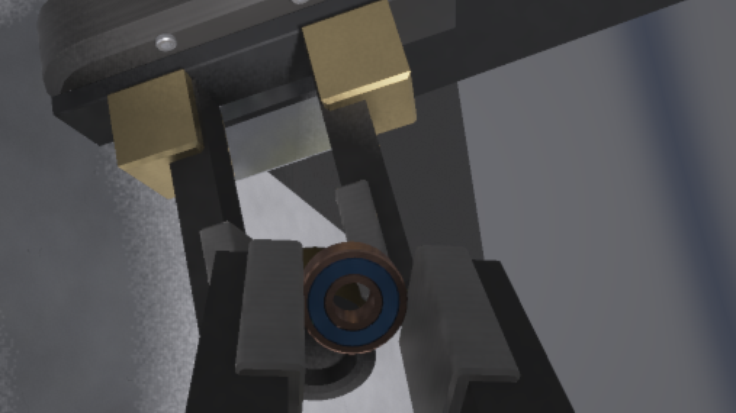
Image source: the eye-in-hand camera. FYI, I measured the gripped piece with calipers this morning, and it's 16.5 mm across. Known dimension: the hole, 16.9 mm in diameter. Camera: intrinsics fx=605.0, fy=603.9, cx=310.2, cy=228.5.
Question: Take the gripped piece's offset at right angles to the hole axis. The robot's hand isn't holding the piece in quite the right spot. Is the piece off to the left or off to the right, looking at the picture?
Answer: It's off to the right.
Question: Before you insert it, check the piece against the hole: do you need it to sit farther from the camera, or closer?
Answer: Farther
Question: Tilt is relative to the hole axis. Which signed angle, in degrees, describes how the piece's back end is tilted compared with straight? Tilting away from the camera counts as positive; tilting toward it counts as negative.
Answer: -22°
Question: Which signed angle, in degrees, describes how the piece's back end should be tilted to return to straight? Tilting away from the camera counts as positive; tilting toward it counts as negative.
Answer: +22°
